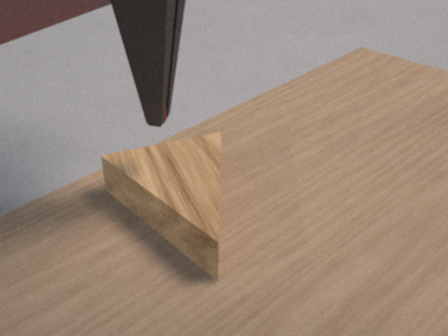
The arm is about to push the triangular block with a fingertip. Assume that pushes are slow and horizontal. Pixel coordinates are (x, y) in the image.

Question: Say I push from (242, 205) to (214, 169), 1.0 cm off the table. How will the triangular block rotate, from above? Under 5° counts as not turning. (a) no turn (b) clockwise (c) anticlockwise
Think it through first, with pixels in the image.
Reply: In the image, it goes mostly up.
The center of mass is at (178, 188).
The push's line passes right of the center of mass.
Pushing up, right of the center of mass, turns it counterclockwise.
Answer: c
